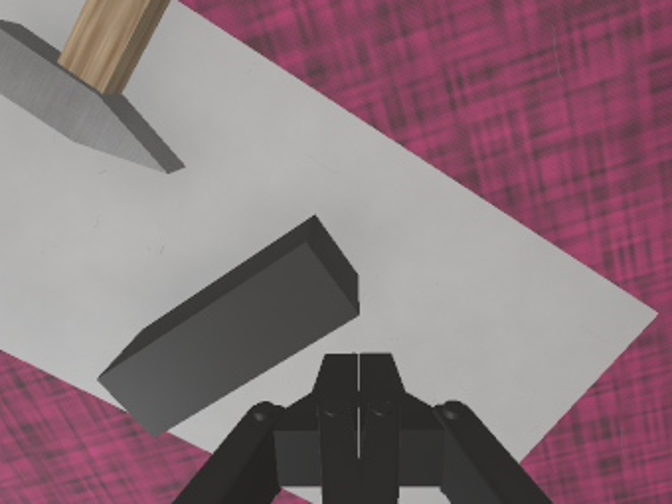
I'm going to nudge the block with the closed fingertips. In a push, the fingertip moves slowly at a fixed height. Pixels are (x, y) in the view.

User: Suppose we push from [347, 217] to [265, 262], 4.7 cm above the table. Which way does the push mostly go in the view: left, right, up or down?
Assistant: left

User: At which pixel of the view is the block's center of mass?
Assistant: [236, 323]

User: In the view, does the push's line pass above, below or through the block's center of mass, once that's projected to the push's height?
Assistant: Above it

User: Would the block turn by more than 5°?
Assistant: Yes.
